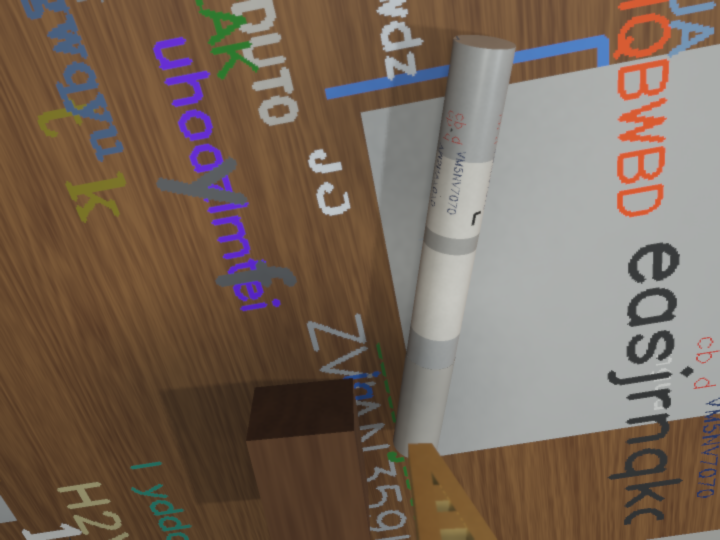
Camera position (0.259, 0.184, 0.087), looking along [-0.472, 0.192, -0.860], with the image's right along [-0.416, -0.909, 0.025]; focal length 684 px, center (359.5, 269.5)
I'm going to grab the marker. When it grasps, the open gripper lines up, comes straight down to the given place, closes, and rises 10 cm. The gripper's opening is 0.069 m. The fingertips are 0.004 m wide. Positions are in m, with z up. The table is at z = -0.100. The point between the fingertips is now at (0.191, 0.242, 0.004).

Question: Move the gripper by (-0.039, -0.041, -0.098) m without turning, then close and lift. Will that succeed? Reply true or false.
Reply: true
